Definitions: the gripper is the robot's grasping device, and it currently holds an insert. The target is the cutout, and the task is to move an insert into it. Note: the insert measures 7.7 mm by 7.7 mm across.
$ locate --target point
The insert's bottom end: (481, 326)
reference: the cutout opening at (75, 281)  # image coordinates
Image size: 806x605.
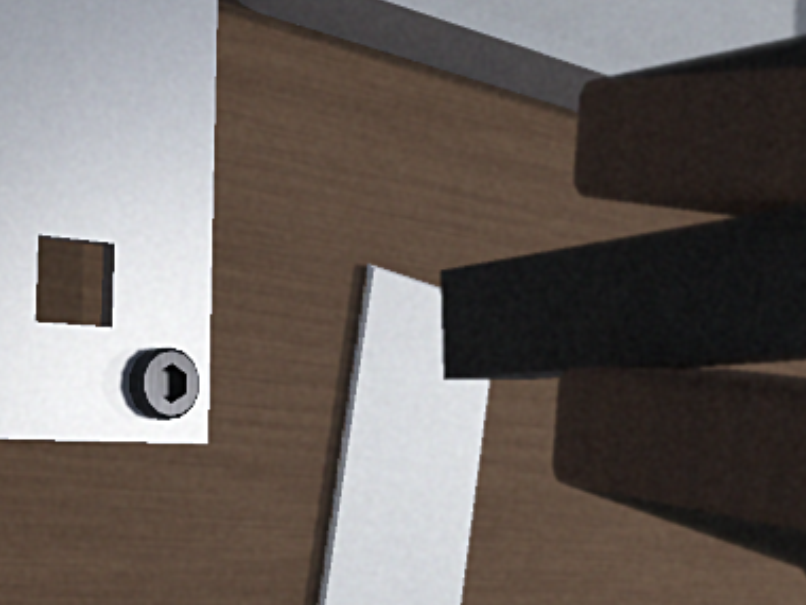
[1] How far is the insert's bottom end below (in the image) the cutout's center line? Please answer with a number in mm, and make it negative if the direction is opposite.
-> 7.7

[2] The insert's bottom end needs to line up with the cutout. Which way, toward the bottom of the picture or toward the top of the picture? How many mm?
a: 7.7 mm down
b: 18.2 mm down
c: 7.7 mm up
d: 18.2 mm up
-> c

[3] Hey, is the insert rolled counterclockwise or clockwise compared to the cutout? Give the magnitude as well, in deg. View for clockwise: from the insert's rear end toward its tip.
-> 2° counterclockwise

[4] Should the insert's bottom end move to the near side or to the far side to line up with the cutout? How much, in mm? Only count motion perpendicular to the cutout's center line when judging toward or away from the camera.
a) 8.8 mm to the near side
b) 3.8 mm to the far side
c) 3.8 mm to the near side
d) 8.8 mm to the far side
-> a

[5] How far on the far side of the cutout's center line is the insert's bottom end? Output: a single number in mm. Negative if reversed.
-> 8.8

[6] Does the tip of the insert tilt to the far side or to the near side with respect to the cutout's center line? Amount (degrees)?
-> 4° to the far side

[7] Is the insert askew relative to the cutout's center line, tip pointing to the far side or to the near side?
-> Far side

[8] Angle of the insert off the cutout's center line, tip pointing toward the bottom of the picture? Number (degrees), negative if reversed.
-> 2

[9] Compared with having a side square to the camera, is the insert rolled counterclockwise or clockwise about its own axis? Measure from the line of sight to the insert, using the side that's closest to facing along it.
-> Clockwise
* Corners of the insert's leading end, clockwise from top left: (436, 270), (520, 275), (523, 380), (440, 379)
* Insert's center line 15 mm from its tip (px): (633, 307)
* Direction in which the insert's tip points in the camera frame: [-0.52, 0.09, 0.85]
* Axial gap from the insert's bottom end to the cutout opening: 42.7 mm
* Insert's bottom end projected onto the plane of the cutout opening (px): (168, 353)
